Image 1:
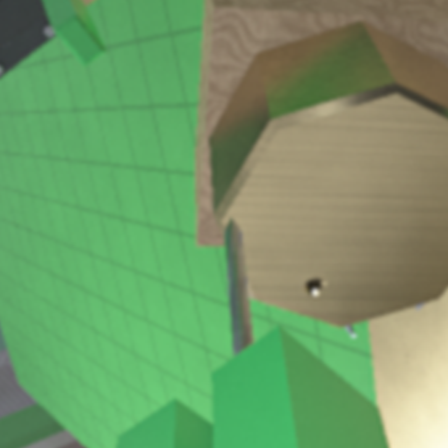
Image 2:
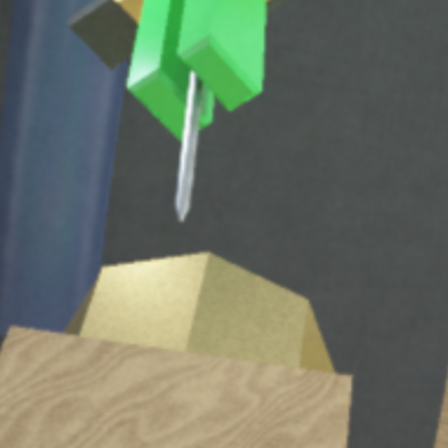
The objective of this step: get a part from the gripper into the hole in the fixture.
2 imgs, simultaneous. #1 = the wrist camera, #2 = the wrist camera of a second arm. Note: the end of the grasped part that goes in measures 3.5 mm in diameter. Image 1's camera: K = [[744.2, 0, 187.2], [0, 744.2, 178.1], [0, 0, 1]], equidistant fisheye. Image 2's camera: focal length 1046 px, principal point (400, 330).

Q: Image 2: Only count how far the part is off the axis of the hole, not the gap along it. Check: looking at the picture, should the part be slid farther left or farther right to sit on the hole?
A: Farther right

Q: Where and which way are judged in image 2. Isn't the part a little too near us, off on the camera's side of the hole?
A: Yes

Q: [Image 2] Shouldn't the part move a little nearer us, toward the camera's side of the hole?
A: No

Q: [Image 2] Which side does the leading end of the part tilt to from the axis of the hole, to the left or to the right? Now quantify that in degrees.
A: right, 6 degrees
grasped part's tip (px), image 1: (231, 218)
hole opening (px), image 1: (314, 286)
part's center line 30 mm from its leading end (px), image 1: (240, 313)
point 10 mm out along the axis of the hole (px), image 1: (320, 315)
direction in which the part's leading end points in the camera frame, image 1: [0.00, -0.48, 0.88]
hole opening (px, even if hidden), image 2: (278, 334)
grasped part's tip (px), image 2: (180, 221)
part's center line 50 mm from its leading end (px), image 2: (194, 101)
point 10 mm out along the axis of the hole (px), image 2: (282, 306)
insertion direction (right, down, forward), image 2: [-0.03, 0.71, -0.71]
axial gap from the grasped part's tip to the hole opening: 10.7 mm
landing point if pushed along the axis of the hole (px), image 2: (172, 250)
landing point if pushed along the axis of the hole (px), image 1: (228, 188)

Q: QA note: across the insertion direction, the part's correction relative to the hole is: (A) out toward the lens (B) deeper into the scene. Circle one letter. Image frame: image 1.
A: B
